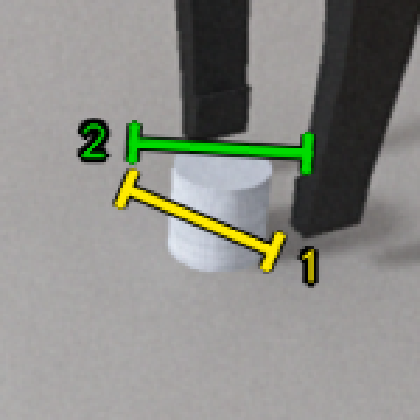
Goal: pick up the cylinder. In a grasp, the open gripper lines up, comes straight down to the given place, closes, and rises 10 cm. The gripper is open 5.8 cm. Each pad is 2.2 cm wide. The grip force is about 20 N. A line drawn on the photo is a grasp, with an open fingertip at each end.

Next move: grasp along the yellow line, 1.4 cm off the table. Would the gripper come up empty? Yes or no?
No
